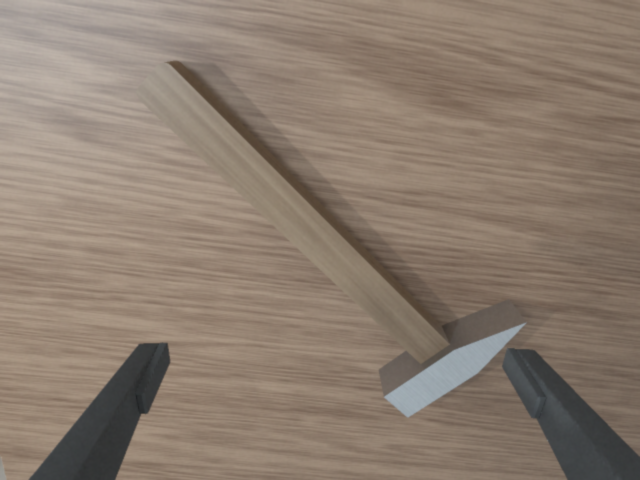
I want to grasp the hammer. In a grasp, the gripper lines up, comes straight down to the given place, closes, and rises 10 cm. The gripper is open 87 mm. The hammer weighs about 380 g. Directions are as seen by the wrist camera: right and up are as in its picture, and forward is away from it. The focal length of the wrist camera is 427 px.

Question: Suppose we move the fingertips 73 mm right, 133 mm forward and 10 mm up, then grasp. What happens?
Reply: A finger hits the hammer on the way in.

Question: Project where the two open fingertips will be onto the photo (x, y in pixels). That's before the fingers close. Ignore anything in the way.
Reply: (379, 272) and (530, 276)

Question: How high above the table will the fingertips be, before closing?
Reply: 8 mm
